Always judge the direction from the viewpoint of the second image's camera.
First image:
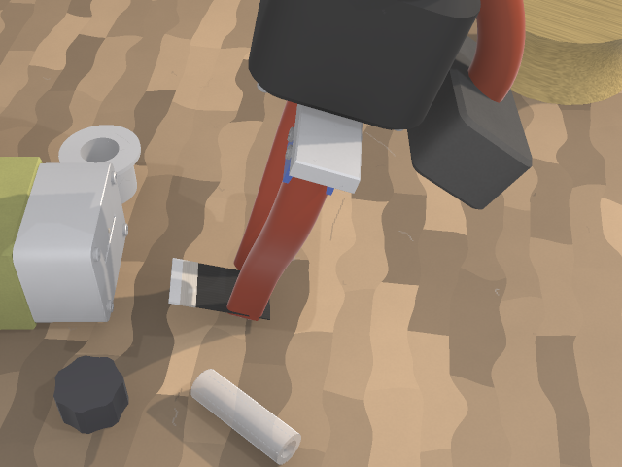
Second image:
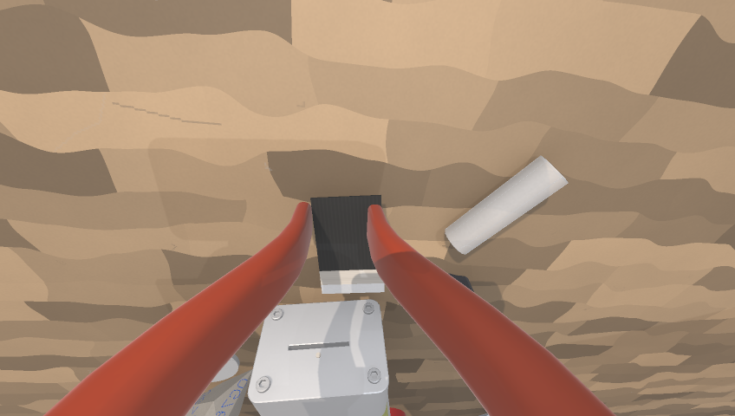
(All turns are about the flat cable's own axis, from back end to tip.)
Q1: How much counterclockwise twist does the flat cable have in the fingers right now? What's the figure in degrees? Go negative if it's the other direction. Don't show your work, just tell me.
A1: -6
